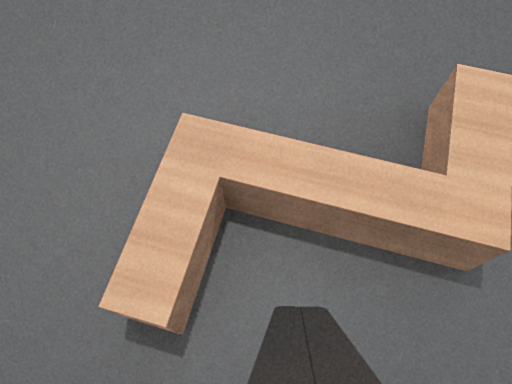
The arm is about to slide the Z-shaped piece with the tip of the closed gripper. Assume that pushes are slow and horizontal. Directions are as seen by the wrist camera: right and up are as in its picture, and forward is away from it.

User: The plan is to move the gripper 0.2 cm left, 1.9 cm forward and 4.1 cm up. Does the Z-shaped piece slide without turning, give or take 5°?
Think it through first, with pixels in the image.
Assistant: The push goes from (299, 315) to (286, 155).
In the image, it goes mostly up.
The center of mass is at (326, 193). Projected to the push's height, it's at (330, 183).
The push's line passes left of the center of mass.
Pushing up, left of the center of mass, turns it clockwise.
Answer: No
